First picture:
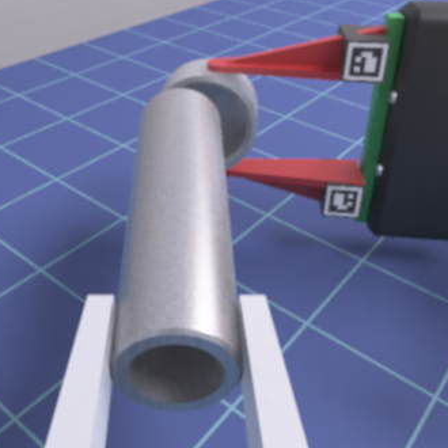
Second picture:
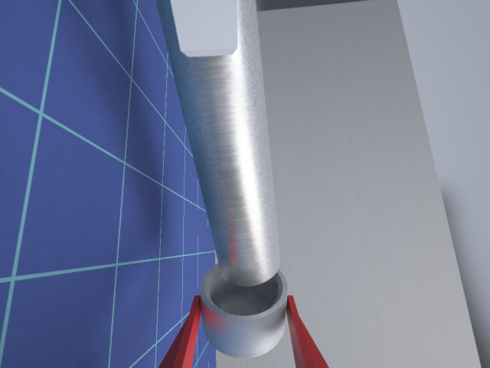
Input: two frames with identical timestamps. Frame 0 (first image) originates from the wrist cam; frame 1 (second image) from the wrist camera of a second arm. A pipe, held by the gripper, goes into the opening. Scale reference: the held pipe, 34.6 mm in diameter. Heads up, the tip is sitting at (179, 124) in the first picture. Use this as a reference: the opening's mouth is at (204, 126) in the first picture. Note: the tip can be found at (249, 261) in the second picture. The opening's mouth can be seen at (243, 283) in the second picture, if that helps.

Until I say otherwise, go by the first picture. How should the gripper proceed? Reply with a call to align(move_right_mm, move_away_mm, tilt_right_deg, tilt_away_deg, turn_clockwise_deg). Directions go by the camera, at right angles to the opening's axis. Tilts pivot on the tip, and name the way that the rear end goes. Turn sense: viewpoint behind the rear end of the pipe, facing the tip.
align(10.4, 1.3, -7, -7, 0)
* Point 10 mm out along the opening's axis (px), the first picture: (202, 136)
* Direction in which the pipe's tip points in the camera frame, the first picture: [0.01, -0.59, 0.81]
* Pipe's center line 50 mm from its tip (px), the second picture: (236, 182)
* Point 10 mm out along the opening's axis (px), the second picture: (243, 268)
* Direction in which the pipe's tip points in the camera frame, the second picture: [0.14, 0.89, 0.43]
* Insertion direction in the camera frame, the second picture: [0.00, 0.94, 0.34]
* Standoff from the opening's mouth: 6.6 mm
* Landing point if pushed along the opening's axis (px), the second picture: (249, 271)
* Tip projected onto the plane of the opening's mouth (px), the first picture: (181, 118)
